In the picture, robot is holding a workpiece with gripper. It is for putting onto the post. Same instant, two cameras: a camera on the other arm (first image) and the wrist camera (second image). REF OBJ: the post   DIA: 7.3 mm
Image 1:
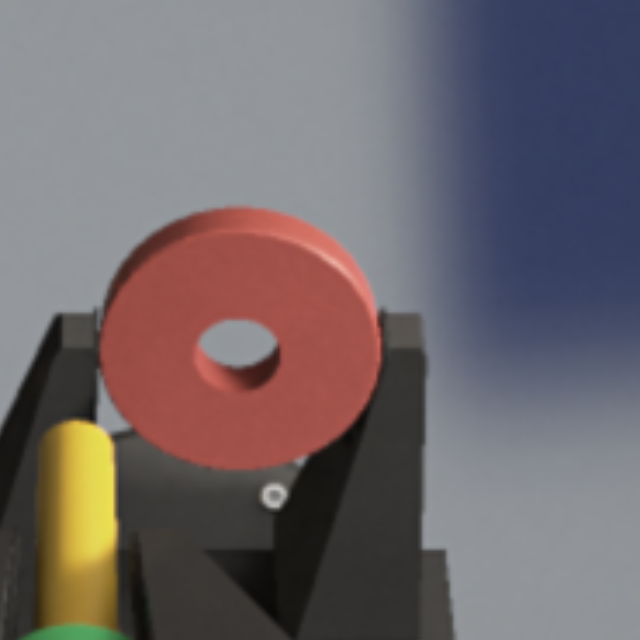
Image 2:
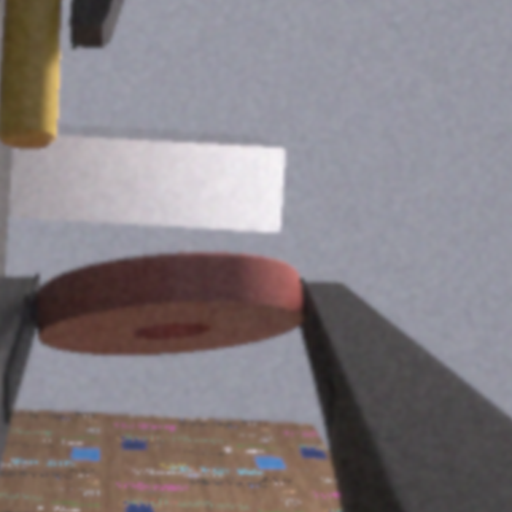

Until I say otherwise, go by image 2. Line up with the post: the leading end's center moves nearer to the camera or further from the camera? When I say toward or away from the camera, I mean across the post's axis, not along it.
Further

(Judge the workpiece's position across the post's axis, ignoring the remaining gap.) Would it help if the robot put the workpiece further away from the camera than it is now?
Yes

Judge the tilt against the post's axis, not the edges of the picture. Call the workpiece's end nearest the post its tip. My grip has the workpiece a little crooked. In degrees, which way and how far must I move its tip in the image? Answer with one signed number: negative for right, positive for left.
-5°

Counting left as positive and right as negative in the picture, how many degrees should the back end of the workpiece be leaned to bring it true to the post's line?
5°

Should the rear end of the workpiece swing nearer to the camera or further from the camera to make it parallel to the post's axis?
Further

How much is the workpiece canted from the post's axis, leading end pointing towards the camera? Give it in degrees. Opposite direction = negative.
-3
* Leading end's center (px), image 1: [237, 356]
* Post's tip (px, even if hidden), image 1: [75, 446]
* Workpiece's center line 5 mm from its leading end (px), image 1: [237, 332]
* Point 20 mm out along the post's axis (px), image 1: [75, 333]
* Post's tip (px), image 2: [26, 142]
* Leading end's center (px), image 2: [167, 285]
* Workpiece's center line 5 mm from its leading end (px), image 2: [170, 328]
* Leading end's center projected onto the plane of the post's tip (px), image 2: [170, 142]
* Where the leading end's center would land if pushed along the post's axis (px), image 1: [252, 456]
